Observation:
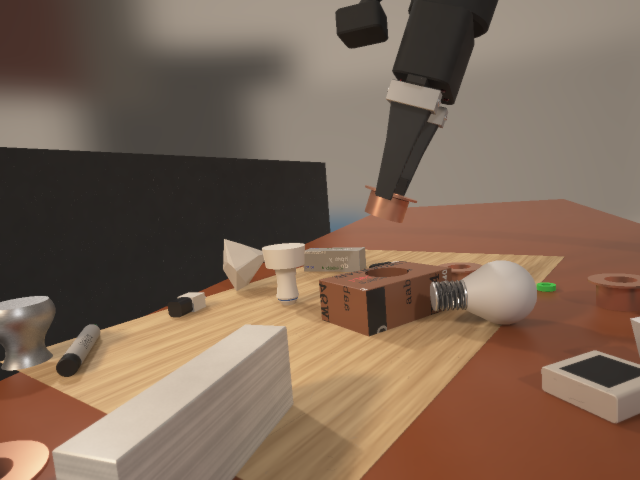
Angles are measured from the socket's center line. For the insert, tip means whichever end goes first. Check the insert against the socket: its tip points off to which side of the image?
Left
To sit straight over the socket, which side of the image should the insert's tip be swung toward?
Right
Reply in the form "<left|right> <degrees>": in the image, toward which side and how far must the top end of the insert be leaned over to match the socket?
left 21
